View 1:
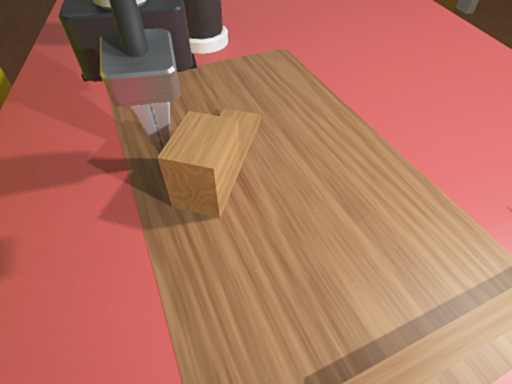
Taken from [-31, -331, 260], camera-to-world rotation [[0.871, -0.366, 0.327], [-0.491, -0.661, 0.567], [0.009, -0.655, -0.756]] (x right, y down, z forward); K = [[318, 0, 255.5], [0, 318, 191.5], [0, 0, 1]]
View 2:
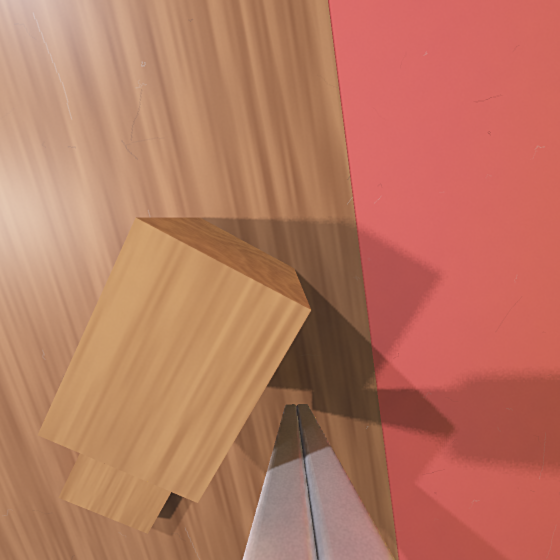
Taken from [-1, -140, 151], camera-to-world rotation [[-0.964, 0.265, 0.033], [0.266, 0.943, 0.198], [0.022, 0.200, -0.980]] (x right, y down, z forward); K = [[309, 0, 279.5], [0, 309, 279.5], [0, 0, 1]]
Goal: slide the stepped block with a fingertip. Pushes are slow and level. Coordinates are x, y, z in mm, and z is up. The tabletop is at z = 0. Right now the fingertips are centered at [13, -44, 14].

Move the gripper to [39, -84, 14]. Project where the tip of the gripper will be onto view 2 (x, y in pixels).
[223, 355]

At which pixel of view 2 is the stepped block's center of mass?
[187, 352]

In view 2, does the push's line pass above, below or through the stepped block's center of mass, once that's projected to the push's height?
Through it

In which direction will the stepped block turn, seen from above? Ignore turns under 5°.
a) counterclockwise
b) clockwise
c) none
c
